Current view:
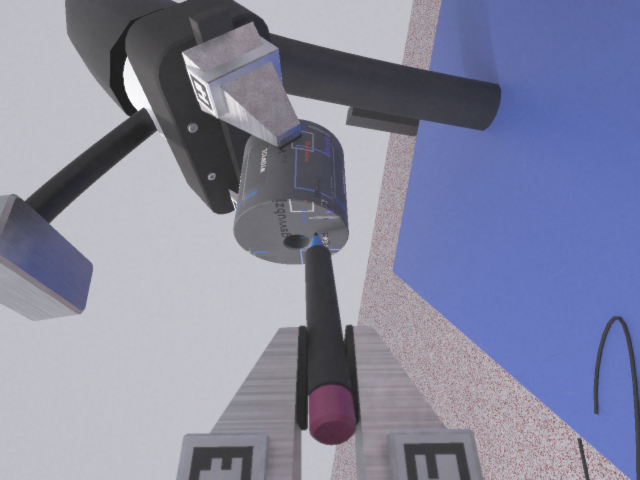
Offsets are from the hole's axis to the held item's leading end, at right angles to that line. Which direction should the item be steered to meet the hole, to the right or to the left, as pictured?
It should be steered to the left.
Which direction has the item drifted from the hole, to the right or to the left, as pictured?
It has drifted to the right.
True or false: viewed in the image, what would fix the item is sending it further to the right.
False
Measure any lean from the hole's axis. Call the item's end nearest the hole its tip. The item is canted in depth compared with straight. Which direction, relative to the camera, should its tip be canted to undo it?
Toward the camera
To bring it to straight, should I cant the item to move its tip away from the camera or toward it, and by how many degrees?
Tip toward the camera, 28°
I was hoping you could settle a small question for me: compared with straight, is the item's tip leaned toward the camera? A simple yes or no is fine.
No
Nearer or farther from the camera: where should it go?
farther
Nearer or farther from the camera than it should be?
nearer
